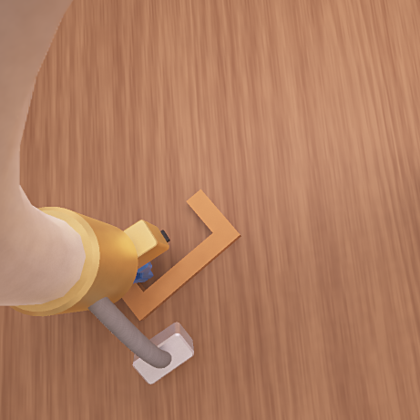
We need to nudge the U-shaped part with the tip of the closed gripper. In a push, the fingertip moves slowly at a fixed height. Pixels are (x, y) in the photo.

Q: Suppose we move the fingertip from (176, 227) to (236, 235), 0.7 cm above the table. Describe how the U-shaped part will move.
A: It slides, and turns clockwise by about 20° (seen from above).
